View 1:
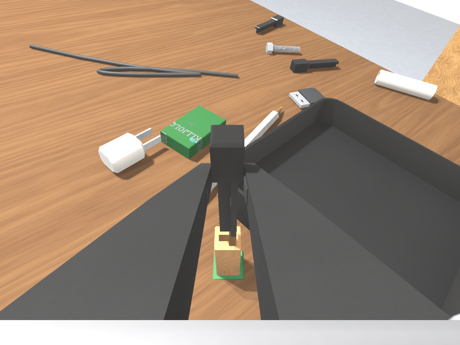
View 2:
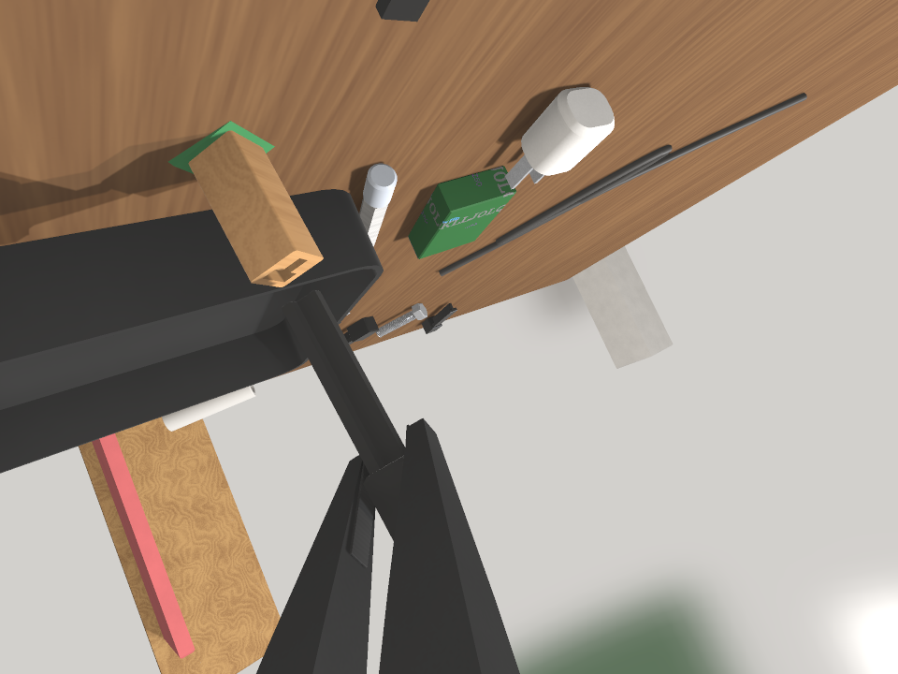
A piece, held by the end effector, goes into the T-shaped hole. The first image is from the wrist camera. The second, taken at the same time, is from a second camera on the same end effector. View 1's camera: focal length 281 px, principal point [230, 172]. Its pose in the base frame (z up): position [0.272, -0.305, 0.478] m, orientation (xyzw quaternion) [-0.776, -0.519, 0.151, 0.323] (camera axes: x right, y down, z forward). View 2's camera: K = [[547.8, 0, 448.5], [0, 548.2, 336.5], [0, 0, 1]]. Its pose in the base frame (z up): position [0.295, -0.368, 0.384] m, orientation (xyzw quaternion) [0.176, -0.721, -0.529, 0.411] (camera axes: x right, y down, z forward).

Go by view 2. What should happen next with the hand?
It's lined up and straight, so slide it straight in.
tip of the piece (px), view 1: [228, 229]
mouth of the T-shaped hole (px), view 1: [227, 237]
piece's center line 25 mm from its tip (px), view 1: [227, 202]
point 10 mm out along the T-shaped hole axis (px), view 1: [227, 228]
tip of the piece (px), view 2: [303, 298]
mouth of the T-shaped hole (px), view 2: [288, 269]
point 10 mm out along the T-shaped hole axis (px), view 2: [306, 303]
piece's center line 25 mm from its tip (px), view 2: [350, 385]
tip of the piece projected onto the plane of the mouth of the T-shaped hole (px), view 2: [288, 270]
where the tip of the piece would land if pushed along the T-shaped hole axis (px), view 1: [228, 237]
